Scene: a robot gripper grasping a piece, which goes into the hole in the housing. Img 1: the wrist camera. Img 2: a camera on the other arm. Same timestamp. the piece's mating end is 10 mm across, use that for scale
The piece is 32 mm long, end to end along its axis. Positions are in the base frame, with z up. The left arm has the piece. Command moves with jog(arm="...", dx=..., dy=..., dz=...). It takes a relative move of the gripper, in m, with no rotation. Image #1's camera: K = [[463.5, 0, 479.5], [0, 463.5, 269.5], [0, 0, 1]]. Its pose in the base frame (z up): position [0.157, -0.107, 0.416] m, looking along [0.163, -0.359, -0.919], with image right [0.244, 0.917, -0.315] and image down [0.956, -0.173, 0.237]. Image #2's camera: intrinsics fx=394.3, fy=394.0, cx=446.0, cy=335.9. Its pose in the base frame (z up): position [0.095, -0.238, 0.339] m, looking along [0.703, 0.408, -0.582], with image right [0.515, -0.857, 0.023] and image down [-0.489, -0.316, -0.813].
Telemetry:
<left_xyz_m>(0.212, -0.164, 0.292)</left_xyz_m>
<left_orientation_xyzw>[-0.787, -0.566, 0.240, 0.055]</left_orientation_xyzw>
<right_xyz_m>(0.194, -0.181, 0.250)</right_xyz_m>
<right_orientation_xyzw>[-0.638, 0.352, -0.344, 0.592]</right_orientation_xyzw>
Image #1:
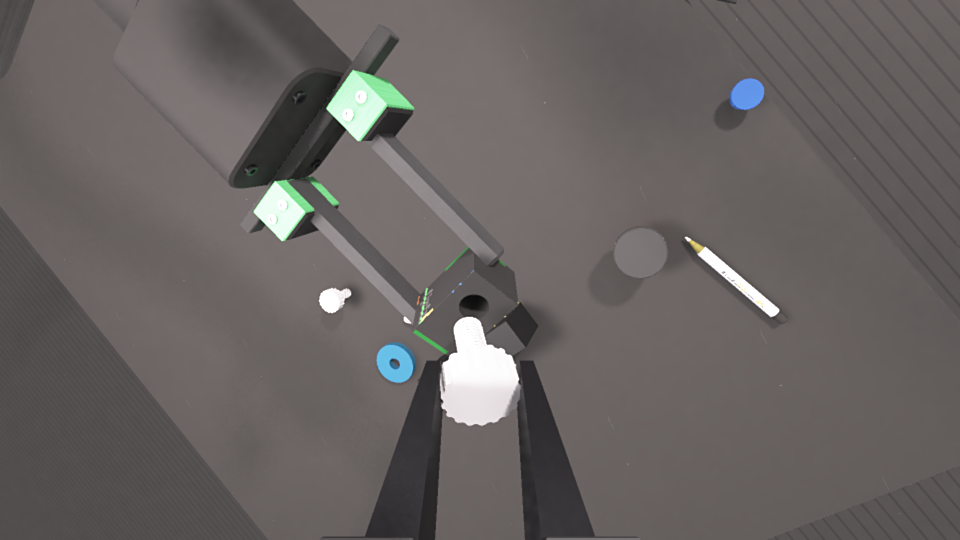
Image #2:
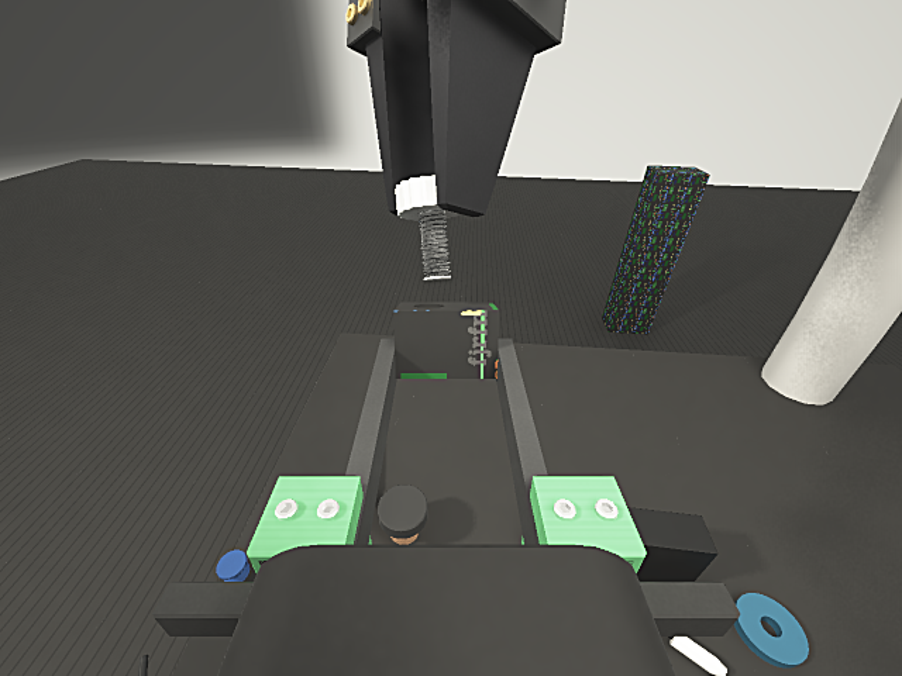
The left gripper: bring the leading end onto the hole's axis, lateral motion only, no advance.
jog(arm="left", dx=-0.002, dy=0.003, dz=0.000)
